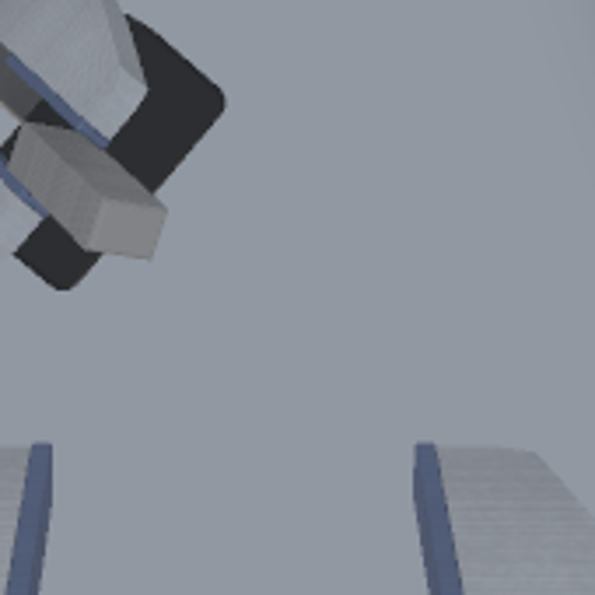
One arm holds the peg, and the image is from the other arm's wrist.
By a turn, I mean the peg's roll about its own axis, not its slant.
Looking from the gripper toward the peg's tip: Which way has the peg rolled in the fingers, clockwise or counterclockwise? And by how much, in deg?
Clockwise, 25°
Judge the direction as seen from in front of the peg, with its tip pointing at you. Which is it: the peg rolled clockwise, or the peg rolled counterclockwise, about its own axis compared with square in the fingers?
Counterclockwise
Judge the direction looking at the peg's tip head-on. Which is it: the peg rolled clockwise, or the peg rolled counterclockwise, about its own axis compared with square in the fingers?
Counterclockwise
